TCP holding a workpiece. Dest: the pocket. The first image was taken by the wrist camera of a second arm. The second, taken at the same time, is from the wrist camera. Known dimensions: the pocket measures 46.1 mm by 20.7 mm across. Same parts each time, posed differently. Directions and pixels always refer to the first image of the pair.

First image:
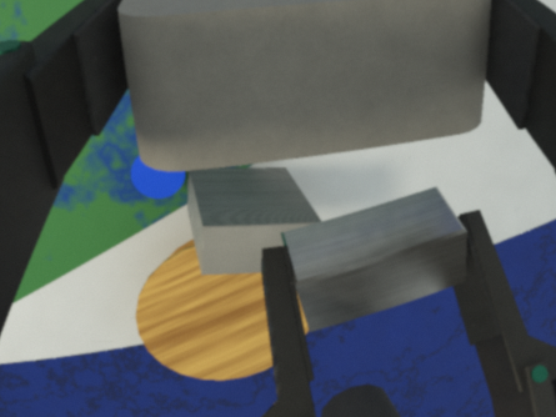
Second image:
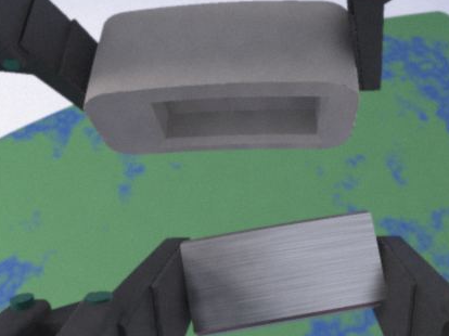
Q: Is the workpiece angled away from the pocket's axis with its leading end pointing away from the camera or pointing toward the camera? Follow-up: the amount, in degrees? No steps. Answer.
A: Toward, 9 degrees
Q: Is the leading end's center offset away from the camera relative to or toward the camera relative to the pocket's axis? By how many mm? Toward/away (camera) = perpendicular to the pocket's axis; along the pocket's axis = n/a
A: Away, 1.1 mm
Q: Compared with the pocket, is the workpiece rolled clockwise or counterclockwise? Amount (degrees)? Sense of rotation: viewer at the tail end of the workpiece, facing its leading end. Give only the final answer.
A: 0 degrees
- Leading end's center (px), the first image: [371, 231]
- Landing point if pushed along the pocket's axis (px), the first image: [374, 111]
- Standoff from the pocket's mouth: 34.6 mm

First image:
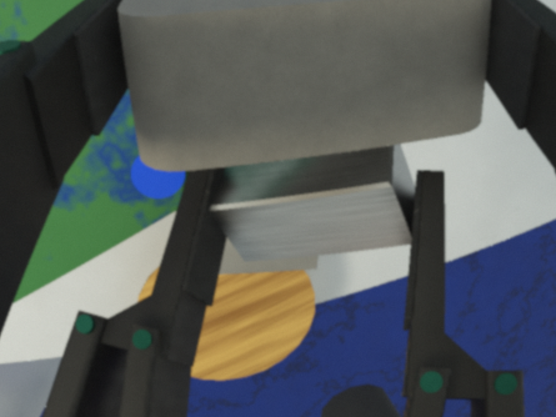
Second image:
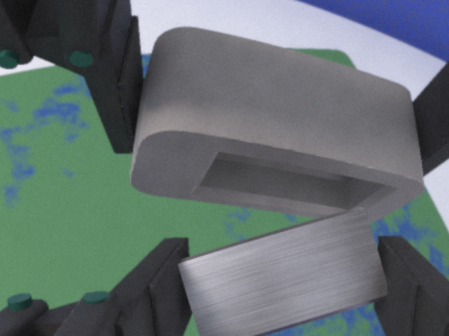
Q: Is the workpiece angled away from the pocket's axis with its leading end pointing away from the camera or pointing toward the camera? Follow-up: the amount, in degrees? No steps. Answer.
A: Toward, 11 degrees
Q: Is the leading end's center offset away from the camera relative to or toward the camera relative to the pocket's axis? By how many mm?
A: Toward, 0.9 mm
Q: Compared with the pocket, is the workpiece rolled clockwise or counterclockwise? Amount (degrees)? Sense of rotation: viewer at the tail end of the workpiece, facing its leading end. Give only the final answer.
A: Counterclockwise, 23 degrees
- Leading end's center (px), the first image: [300, 168]
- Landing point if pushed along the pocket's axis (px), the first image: [298, 116]
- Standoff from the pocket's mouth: 13.7 mm
